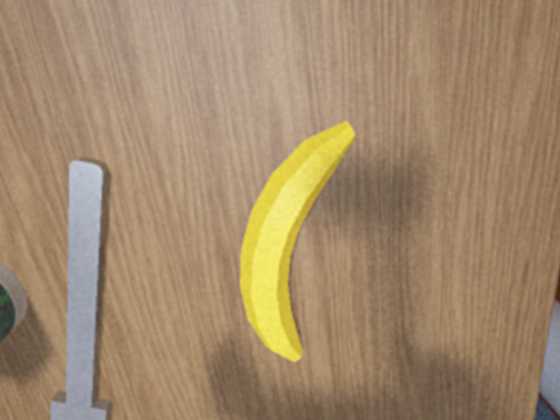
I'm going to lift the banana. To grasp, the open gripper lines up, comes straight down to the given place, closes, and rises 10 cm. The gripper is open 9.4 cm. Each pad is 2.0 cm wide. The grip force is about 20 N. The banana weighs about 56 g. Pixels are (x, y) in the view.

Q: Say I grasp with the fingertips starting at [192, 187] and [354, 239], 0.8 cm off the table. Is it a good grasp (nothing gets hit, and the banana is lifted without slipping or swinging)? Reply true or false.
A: true
